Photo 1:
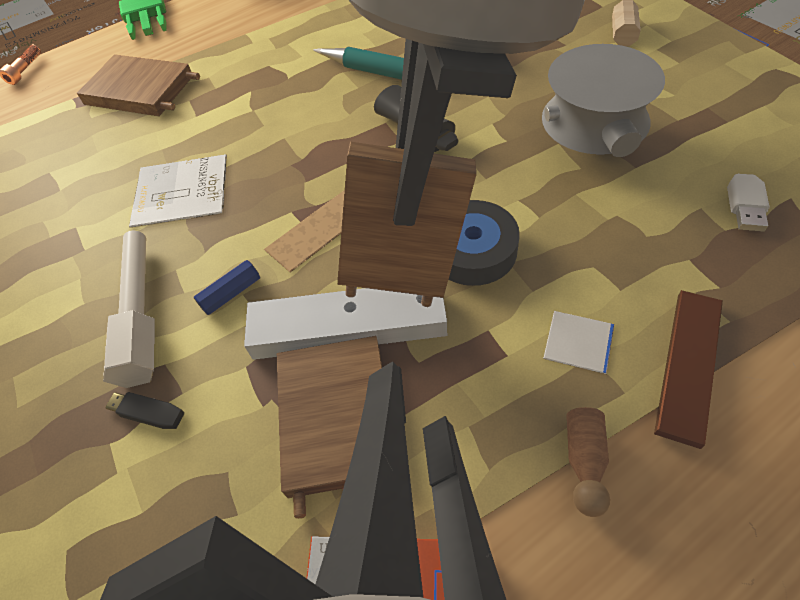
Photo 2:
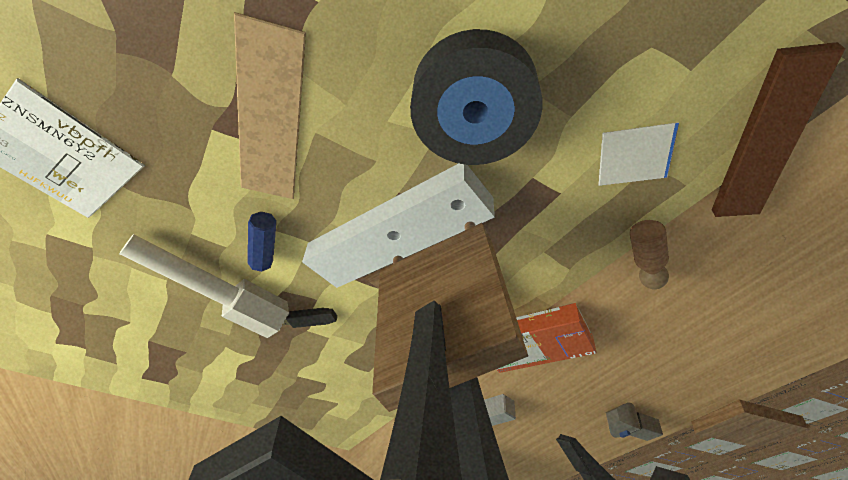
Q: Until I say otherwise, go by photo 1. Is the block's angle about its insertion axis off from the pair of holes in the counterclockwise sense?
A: No.
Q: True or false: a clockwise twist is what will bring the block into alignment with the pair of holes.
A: False
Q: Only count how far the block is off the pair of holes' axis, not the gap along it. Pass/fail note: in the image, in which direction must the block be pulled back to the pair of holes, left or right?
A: Left
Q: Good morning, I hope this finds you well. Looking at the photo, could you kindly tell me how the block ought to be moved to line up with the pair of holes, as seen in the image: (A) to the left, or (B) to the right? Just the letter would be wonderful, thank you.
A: A
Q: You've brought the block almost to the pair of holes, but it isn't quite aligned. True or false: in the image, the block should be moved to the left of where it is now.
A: True
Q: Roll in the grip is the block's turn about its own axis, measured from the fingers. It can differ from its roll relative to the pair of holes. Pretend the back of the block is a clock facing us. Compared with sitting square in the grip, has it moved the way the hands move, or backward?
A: It has moved the way the hands move, 8°.
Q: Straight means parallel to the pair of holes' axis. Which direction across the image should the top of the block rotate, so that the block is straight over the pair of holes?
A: Left
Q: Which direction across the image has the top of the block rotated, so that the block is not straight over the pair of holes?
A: Right
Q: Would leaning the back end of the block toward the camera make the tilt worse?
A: No
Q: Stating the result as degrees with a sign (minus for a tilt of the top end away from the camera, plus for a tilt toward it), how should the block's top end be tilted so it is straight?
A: +8°
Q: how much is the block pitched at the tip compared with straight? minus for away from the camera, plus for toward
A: +8°
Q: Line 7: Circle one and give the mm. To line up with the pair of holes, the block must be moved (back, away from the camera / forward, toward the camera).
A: Back, away from the camera, 5.2 mm
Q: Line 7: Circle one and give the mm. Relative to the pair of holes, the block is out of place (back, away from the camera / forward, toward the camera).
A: Forward, toward the camera, 5.2 mm
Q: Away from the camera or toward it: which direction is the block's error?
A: Toward the camera.
